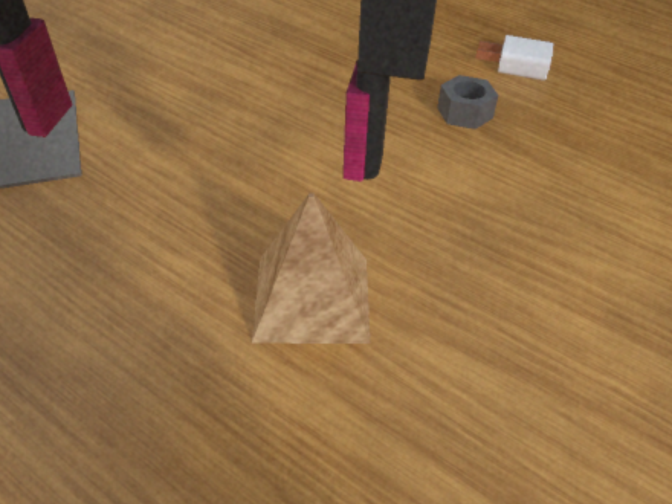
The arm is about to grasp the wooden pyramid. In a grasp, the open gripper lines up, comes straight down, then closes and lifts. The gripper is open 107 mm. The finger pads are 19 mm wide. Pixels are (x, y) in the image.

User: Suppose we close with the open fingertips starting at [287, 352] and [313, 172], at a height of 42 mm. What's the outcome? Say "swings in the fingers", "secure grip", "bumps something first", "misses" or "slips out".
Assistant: secure grip
